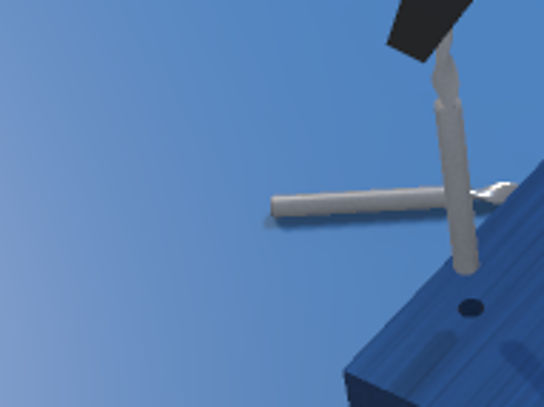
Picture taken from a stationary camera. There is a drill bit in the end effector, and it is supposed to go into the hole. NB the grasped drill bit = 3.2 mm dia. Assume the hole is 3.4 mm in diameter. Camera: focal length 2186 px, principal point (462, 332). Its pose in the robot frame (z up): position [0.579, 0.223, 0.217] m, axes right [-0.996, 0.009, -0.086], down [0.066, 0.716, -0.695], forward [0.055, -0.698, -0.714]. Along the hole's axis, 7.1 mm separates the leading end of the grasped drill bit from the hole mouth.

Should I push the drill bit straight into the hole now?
Yes. It's lined up and straight, so guide it straight in.
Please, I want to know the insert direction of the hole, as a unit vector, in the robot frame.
[0.00, 0.00, -1.00]
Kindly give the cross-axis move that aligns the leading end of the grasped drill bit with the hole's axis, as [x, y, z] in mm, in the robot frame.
[0.0, 0.1, 0.0]
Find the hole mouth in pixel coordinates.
(470, 308)
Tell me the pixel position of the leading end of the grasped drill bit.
(466, 267)
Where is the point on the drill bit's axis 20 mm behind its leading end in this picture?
(452, 145)
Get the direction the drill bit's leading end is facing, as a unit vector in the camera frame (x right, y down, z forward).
[0.08, 0.70, 0.71]
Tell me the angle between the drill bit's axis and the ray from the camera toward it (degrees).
46°
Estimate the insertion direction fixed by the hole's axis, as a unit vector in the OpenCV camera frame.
[0.09, 0.69, 0.71]
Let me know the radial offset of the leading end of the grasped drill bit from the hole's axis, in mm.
0.1 mm
